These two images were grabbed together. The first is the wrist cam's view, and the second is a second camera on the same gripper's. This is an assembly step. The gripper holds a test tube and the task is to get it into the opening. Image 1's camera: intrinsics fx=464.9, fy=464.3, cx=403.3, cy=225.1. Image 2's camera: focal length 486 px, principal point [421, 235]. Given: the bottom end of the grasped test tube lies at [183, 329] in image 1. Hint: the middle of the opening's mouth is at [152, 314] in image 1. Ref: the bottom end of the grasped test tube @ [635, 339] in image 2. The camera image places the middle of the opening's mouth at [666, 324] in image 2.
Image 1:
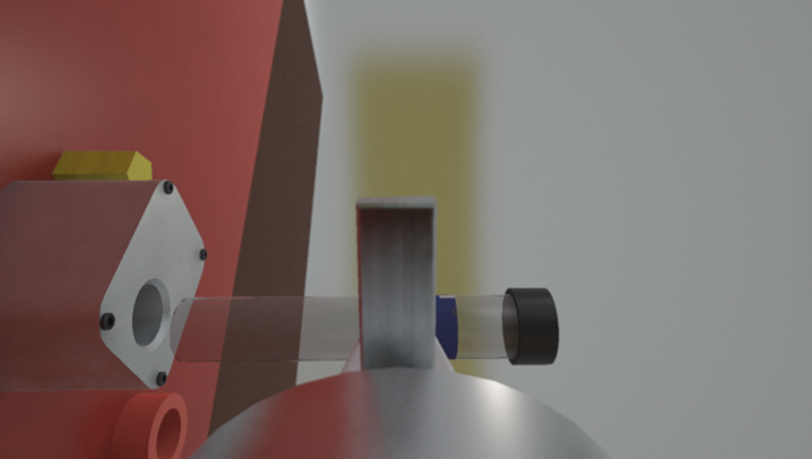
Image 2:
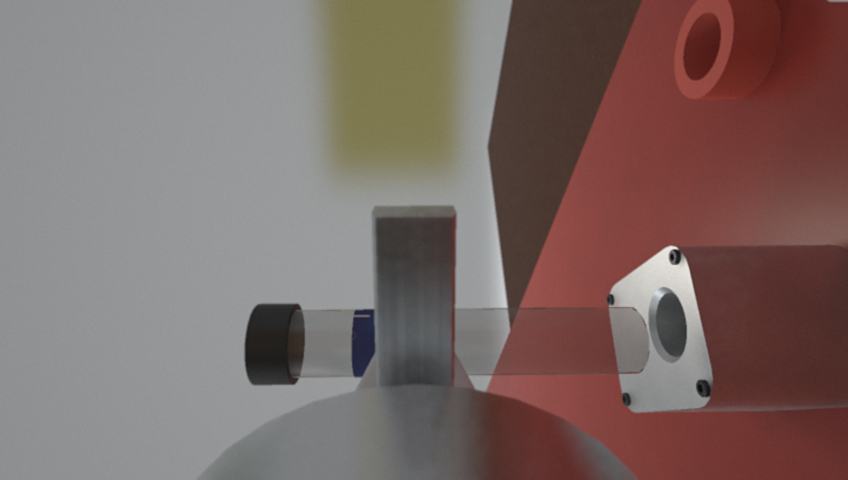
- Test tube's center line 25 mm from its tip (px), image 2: [560, 340]
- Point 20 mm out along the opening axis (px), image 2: [610, 325]
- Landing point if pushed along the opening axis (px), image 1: [134, 330]
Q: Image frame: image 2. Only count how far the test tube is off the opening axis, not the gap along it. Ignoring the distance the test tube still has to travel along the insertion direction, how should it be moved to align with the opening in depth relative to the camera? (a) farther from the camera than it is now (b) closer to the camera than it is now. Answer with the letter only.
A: a
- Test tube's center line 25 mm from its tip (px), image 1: [256, 328]
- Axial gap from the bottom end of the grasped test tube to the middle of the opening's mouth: 17 mm
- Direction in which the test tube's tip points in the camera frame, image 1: [-1.00, 0.01, -0.02]
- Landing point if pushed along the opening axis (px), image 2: [684, 339]
